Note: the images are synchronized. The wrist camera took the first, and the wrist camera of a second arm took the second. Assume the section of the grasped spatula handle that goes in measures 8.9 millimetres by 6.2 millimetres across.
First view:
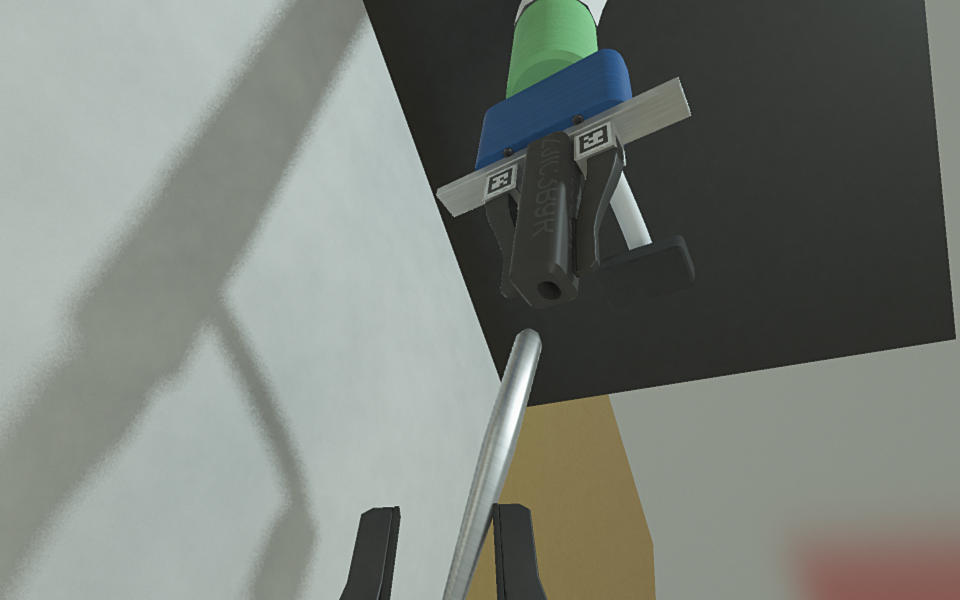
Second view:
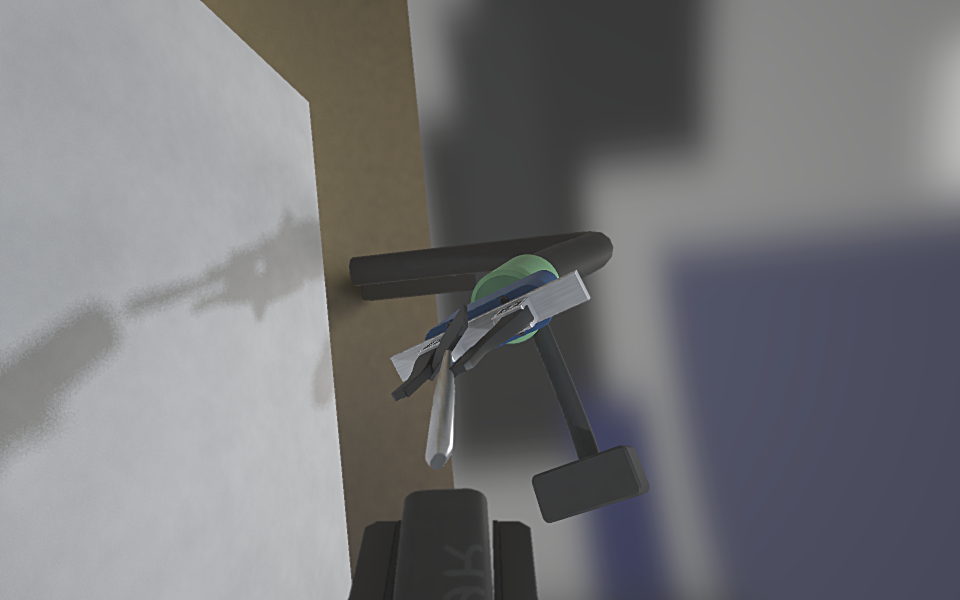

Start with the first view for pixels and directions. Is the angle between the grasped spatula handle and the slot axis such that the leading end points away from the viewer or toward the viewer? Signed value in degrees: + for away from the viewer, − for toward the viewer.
+13
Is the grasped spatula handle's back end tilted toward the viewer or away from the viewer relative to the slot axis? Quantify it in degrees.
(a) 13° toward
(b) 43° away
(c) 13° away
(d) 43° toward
a
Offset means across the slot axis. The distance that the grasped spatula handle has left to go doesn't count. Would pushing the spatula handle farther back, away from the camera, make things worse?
Yes
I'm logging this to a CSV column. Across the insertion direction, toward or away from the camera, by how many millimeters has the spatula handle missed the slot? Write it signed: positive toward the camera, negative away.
-1.1
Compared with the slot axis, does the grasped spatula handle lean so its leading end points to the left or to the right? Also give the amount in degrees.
7° right
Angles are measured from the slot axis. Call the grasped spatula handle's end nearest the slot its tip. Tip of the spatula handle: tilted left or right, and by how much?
Right by 7°
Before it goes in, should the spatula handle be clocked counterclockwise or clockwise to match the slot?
clockwise
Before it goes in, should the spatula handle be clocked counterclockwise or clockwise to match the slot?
clockwise
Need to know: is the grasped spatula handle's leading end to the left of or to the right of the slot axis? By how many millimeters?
4.7 mm left
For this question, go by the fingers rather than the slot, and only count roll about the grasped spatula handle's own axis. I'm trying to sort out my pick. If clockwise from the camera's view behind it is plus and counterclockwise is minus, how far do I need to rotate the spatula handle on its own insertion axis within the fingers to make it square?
-28°
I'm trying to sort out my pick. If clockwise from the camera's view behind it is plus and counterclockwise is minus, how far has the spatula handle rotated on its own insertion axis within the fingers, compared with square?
28°
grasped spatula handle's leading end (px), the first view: (531, 333)
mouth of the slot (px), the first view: (549, 290)
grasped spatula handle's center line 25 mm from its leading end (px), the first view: (514, 390)
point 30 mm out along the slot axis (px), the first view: (543, 365)
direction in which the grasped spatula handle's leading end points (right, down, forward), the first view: [0.26, -0.60, 0.76]
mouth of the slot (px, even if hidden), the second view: (455, 511)
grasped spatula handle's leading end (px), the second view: (438, 461)
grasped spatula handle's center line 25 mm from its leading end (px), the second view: (441, 420)
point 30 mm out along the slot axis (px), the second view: (455, 426)
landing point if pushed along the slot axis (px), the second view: (435, 516)
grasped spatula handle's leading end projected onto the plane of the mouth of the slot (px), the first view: (535, 291)
